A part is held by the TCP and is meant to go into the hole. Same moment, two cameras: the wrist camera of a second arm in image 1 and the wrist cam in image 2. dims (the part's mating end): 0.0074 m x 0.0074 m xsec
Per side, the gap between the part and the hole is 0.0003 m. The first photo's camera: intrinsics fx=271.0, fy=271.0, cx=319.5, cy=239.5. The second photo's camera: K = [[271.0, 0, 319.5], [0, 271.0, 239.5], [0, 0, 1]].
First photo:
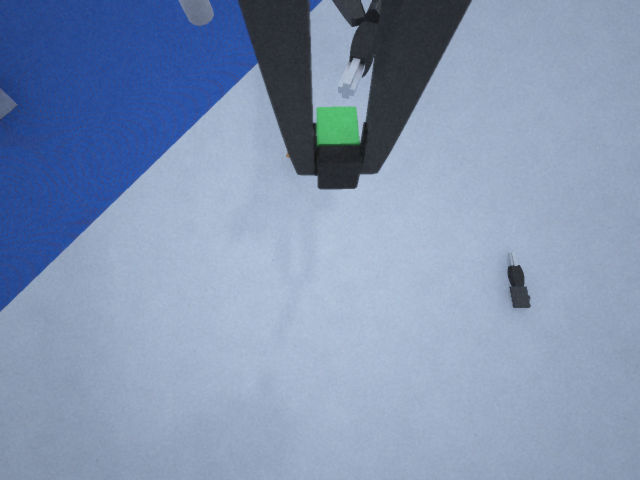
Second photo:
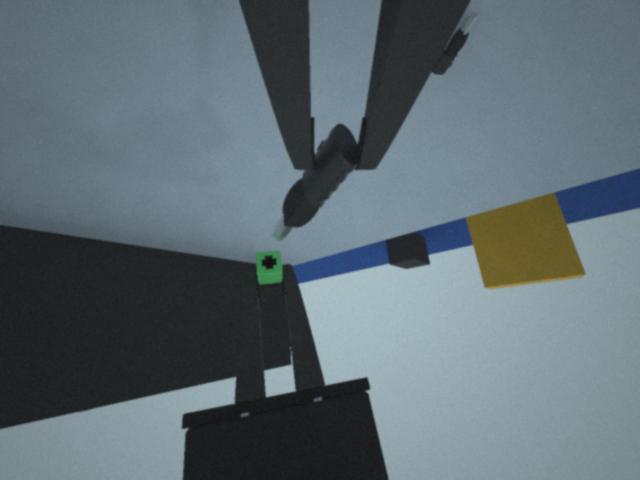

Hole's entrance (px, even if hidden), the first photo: (335,121)
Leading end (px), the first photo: (345,91)
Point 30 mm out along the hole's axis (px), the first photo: (332,68)
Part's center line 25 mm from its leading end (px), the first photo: (361,54)
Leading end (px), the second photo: (278,234)
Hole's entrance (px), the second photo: (269,262)
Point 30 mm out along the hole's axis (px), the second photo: (267,238)
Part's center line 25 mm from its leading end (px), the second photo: (297,208)
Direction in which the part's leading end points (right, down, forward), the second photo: [-0.47, 0.44, 0.77]
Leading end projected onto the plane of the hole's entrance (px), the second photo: (277,252)
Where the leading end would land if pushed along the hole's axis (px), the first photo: (349,132)

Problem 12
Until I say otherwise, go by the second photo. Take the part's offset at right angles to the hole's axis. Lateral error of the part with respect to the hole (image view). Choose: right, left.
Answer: Right

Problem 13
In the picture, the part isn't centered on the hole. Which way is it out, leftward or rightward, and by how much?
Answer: Rightward, 5.2 mm

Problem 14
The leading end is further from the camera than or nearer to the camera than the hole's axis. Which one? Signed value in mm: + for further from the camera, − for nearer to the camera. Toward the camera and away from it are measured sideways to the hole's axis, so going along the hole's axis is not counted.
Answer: 5.7

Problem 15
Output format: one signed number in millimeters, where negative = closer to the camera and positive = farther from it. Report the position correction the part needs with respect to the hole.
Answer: -5.7

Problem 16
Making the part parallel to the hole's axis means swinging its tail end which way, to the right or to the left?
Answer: Left

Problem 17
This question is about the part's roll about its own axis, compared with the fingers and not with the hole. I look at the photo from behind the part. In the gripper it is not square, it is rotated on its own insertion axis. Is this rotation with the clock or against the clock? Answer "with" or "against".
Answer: against

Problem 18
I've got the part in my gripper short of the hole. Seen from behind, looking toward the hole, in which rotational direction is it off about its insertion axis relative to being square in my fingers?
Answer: Counter-clockwise

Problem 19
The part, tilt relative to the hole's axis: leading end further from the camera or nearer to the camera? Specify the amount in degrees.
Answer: 0°
